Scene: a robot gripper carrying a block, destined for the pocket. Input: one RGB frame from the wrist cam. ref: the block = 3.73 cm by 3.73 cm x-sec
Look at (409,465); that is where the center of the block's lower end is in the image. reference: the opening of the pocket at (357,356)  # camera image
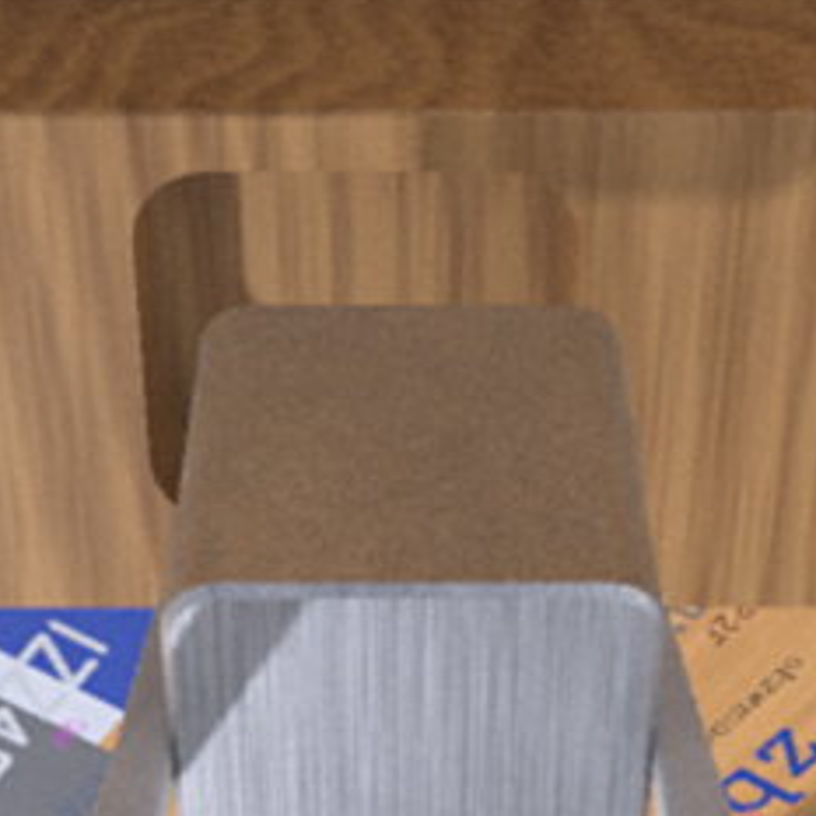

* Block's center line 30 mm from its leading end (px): (412,703)
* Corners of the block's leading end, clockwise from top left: (207,307), (612,306), (592,609), (226,609)
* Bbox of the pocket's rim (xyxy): [126, 170, 583, 523]
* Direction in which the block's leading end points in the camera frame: [0.00, -0.52, 0.86]
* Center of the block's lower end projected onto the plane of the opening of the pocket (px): (408,319)
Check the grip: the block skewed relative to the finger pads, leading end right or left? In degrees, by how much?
Left, 0.1°
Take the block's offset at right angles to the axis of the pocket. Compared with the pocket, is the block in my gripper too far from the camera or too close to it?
It's too close to the camera.
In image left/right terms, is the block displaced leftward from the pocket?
No
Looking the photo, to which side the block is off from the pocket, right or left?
Right
